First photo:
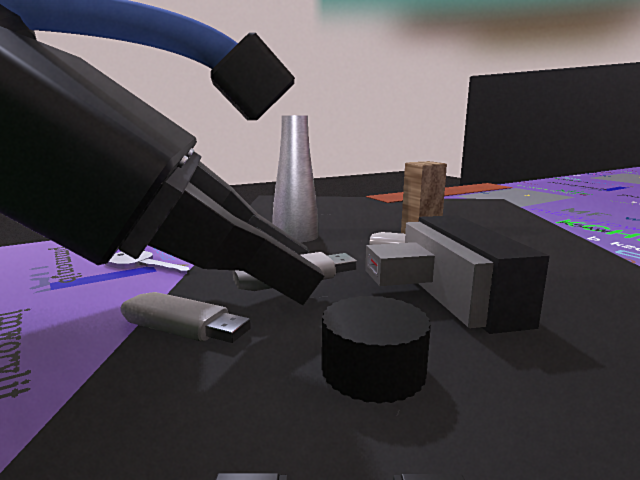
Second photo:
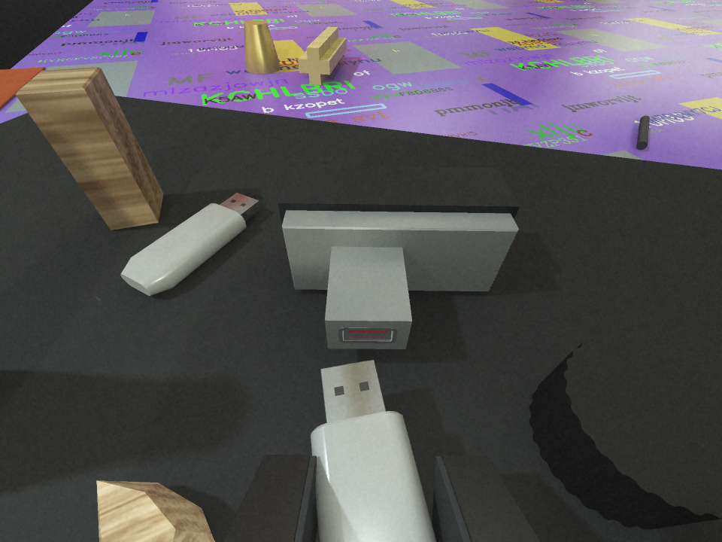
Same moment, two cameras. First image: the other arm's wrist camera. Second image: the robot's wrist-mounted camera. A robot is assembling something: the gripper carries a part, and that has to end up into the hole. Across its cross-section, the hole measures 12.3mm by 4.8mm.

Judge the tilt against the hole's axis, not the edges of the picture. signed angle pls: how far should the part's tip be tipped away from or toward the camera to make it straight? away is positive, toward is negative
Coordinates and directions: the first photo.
-9.9°
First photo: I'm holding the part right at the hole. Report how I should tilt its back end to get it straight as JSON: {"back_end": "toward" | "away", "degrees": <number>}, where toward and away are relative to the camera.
{"back_end": "away", "degrees": 9.9}
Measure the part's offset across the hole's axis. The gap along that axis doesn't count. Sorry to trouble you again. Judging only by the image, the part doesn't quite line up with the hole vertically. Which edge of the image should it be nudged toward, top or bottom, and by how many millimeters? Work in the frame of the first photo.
Bottom, 2.4 mm
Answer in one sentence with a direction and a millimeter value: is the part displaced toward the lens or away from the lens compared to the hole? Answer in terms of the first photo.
It is displaced 4.1 mm away from the lens.
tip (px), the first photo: (351, 261)
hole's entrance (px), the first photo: (372, 264)
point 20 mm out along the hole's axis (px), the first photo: (330, 267)
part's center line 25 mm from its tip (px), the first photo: (300, 268)
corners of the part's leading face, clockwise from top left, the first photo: (345, 252), (357, 260), (357, 269), (345, 261)
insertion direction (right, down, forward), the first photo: [0.98, -0.05, 0.21]
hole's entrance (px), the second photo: (367, 335)
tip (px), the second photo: (347, 368)
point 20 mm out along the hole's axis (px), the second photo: (369, 420)
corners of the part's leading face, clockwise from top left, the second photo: (320, 368), (374, 358), (373, 368), (321, 377)
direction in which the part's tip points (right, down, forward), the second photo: [-0.19, -0.73, 0.66]
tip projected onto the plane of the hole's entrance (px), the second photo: (348, 333)
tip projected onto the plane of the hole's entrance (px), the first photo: (369, 259)
